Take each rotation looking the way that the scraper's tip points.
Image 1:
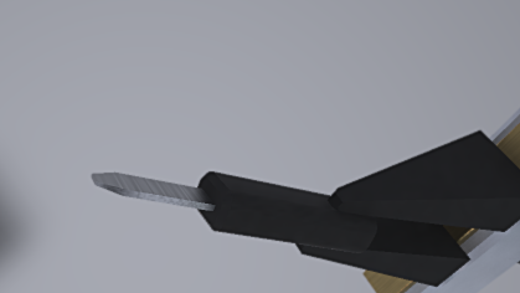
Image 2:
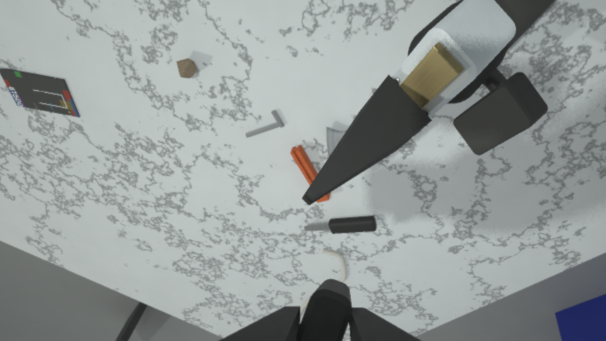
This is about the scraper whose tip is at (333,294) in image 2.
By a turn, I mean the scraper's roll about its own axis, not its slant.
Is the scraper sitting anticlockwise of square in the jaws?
no

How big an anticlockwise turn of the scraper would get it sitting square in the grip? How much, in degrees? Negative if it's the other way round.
19
